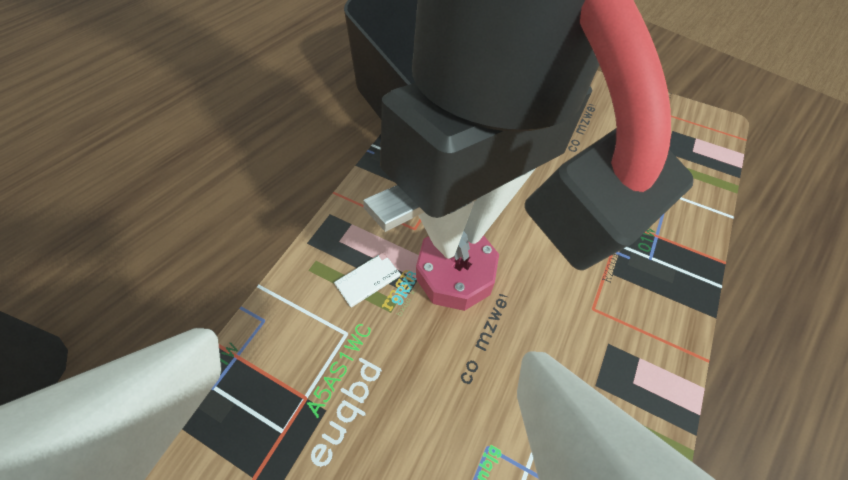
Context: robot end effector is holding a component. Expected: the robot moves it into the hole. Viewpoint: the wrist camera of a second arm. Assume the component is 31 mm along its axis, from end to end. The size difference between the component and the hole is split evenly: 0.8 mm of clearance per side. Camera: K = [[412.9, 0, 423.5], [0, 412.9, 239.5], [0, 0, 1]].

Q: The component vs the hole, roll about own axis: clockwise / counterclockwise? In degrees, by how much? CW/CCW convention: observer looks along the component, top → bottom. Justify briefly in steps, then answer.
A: Across its bottom, its midline runs from [454, 257] to [467, 246]
Matched to the hole, that would run from [456, 259] to [465, 245]
So it's rolled about 17° clockwise
=> clockwise, 17°
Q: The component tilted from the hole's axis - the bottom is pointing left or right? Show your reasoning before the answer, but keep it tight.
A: Bottom at [461, 252]
10 mm back along its center line: [459, 248]
If it were straight, that would be at [462, 244]
The difference has a component of 1.8 px left
At about 1.61 px/mm, that's 1.8 / 1.61 = 1.1 mm
Its top leans asin(1.1 / 10) = 6° that way, so its bottom points right
=> right
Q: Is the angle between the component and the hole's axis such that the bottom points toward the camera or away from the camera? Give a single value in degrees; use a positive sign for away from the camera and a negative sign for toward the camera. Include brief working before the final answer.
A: Bottom at [461, 252]
10 mm back along its center line: [459, 248]
If it were straight, that would be at [462, 244]
The difference has a component of 3.7 px toward the camera
At about 1.38 px/mm, that's 3.7 / 1.38 = 2.7 mm
Its top leans asin(2.7 / 10) = 16° that way, so its bottom points away from the camera
=> 16
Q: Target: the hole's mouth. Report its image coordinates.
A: [461, 261]
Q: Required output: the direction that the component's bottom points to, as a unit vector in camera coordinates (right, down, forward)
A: [0.16, 0.29, 0.94]
